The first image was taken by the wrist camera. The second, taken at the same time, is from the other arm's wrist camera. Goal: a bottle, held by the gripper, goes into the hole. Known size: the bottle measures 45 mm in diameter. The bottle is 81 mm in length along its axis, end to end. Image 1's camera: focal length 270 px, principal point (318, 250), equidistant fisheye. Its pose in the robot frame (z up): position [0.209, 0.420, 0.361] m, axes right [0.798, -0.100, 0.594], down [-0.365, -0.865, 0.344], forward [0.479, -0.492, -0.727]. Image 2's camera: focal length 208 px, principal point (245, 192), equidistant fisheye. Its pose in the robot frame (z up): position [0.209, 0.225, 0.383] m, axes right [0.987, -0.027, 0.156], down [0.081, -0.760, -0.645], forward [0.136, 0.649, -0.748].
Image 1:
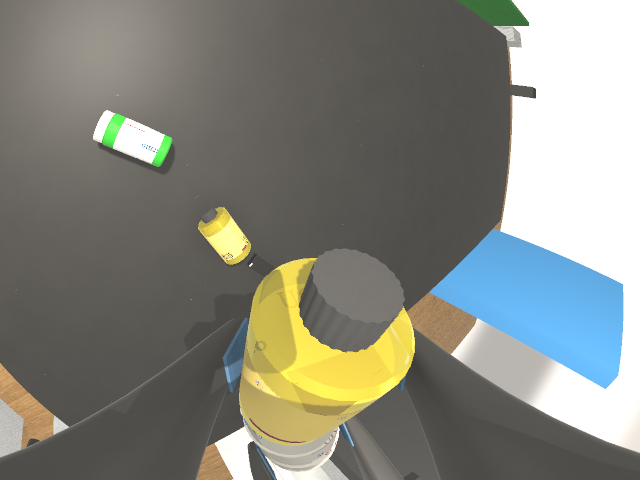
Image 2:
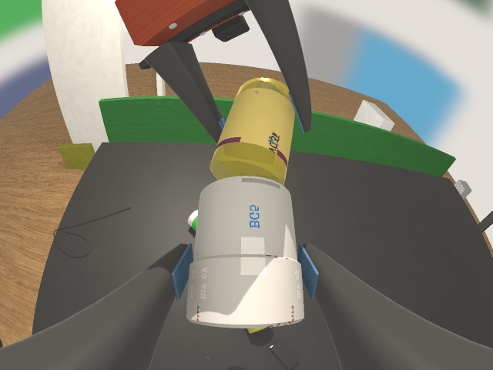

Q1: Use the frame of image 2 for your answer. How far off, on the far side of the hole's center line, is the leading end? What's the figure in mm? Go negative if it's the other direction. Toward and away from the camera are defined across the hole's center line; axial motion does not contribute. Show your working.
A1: Image 2: leading end at (245, 179), hole at (245, 202)
Image 1: leading end at (288, 399), hole at (291, 410)
Let g be the gap along the axis, d the offset away from image 2's camera, and s the offset to the right in image 2
s ≈ 0.3 mm
In image 2 it looks 13.1 mm out along the axis: 0.88 g - 0.47 d = 13.1
In image 1 it looks 5.5 mm out along the axis: 0.33 g + 0.93 d + 0.19 s = 5.5
Solving: g = 15.1 mm, d = 0.5 mm
Answer: 0.5
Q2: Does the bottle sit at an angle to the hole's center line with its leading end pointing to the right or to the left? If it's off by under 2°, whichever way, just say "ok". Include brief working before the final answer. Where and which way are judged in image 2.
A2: Leading end at (245, 179)
50 mm back along its center line: (262, 117)
If it were straight, that would be at (245, 123)
The difference has a component of 16.2 px to the right
At about 1.4 px/mm, that's 16.2 / 1.4 = 11.6 mm
Its rear end leans asin(11.6 / 50) = 13° that way, so its leading end points to the left
Answer: Left
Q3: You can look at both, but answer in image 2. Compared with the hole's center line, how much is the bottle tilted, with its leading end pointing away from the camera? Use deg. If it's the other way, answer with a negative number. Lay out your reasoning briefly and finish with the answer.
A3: Leading end at (245, 179)
50 mm back along its center line: (262, 117)
If it were straight, that would be at (245, 123)
The difference has a component of 8.4 px nearer to the camera
At about 1.06 px/mm, that's 8.4 / 1.06 = 7.9 mm
Its rear end leans asin(7.9 / 50) = 9° that way, so its leading end points further from the camera
Answer: 9
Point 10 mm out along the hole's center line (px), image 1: (289, 404)
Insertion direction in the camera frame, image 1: [0.00, 0.79, 0.61]
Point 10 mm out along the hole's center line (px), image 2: (245, 186)
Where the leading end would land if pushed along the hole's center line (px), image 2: (245, 202)
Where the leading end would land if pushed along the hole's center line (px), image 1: (291, 409)
